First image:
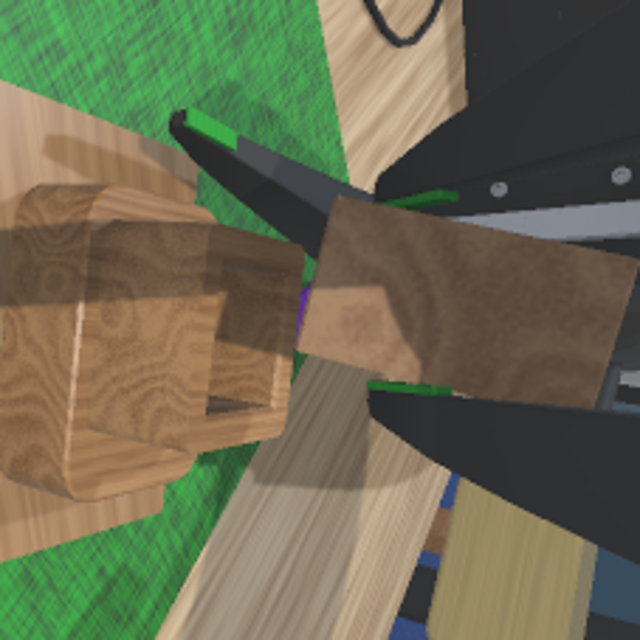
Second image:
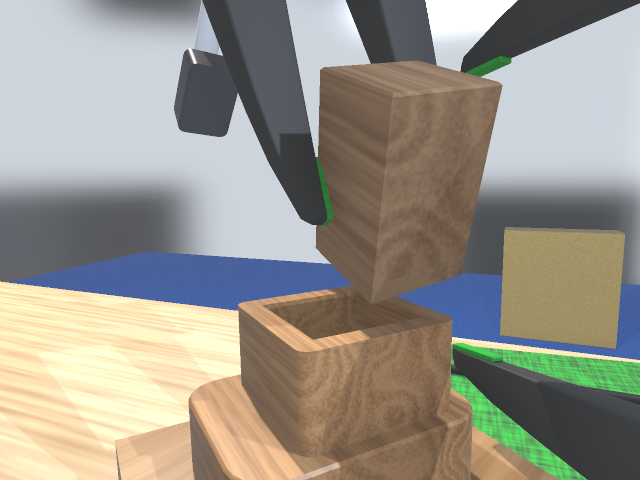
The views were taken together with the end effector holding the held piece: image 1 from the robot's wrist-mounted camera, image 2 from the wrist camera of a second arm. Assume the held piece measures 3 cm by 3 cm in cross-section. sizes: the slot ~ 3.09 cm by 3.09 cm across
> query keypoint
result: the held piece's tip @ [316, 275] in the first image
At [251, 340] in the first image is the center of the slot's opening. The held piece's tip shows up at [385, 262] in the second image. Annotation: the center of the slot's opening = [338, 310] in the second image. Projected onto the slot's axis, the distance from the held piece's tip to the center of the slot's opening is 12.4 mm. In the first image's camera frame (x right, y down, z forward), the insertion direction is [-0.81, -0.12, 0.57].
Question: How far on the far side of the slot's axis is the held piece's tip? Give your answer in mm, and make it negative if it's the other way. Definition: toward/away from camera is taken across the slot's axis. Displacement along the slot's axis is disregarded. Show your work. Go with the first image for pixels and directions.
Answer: The first image: tip at [316, 275], slot at [251, 340]
The second image: tip at [385, 262], slot at [338, 310]
Let g be the gap along the axis, d the offset away from the first image's camera, and s the offset downward in the first image
s ≈ -15.2 mm
In the first image it looks 11.3 mm out along the axis: 0.89 g + 0.45 d + 0.02 s = 11.3
In the second image it looks 13.7 mm out along the axis: 0.96 g - 0.25 d - 0.15 s = 13.7
Solving: g = 12.3 mm, d = 1.5 mm
Final answer: 1.5

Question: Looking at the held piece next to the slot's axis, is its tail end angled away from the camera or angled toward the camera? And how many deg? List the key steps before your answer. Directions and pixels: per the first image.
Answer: If it were straight, the held piece would be seen about 67° from end-on
It's seen about 88° from end-on
Its tail end leans 88 - 67 = 21° away from the camera, so its tip points toward the camera
Final answer: Away, 21°

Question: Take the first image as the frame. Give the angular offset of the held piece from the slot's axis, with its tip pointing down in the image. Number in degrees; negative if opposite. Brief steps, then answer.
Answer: Tip at [316, 275]
50 mm back along its center line: [574, 335]
If it were straight, that would be at [593, 295]
The difference has a component of 39.3 px down in the image
At about 5.53 px/mm, that's 39.3 / 5.53 = 7.1 mm
Its tail end leans asin(7.1 / 50) = 8° that way, so its tip points up in the image
Final answer: -8
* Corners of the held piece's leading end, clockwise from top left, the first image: [333, 198], [335, 213], [301, 337], [294, 346]
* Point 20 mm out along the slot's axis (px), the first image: [340, 352]
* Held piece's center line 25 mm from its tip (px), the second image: [394, 183]
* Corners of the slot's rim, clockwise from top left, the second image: [266, 305], [355, 291], [417, 316], [315, 337]
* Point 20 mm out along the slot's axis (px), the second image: [337, 240]
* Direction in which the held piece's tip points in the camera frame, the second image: [-0.03, 0.86, 0.51]
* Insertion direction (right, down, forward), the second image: [0.02, 0.99, 0.14]
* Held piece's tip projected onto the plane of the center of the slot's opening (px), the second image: [385, 304]
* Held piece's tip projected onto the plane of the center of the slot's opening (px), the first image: [262, 271]

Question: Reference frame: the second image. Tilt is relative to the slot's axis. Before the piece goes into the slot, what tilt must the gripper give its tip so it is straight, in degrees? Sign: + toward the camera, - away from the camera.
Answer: +22°

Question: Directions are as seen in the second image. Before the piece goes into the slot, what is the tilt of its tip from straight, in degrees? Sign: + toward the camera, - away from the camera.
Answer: -22°
